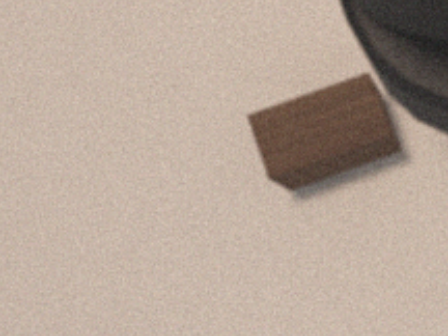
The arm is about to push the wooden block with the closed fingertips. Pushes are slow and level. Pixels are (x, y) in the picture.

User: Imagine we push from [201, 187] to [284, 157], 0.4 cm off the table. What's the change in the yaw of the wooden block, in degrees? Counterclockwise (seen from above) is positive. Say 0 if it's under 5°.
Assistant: 0
